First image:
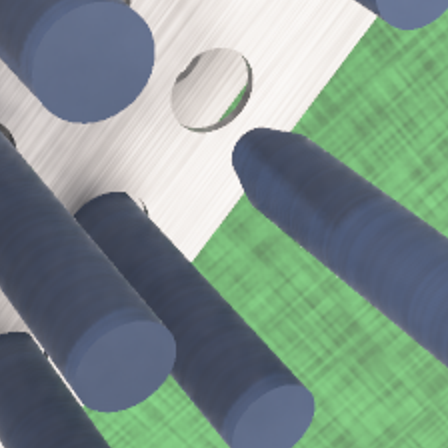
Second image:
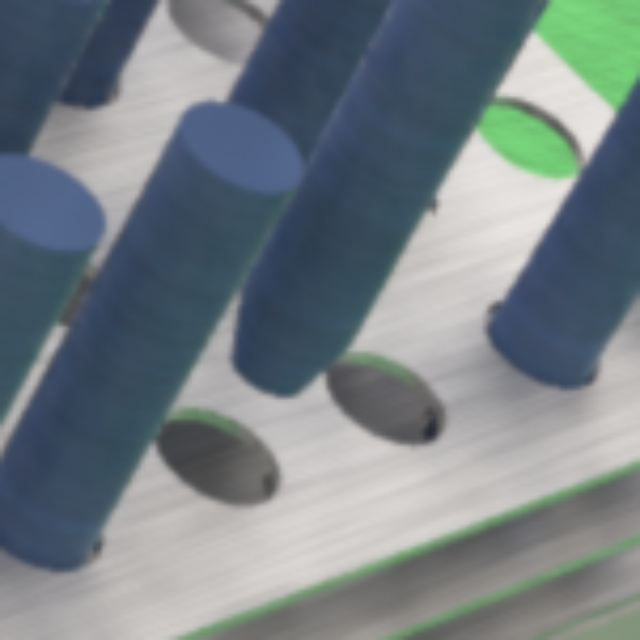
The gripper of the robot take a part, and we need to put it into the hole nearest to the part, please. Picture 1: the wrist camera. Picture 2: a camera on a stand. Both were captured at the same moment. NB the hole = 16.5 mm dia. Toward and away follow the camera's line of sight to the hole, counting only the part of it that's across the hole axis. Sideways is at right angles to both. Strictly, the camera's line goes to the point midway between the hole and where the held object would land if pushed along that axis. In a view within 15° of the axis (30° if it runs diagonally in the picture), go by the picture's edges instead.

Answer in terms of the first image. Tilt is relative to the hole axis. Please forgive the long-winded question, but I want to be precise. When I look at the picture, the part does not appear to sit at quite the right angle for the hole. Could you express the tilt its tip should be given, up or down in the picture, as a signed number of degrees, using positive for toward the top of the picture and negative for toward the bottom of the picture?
+2.9°

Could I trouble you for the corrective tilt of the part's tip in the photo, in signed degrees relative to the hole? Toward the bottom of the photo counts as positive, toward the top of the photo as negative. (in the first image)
-2.9°

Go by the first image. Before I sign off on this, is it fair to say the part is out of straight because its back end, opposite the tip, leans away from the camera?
No

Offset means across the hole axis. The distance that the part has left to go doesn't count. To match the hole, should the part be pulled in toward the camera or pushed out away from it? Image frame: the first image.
Pulled in

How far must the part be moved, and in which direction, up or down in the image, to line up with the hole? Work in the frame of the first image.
3.1 mm up

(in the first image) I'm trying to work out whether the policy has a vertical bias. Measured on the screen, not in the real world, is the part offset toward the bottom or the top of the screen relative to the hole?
Bottom

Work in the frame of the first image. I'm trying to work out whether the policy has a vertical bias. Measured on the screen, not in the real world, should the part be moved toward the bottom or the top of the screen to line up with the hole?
Top
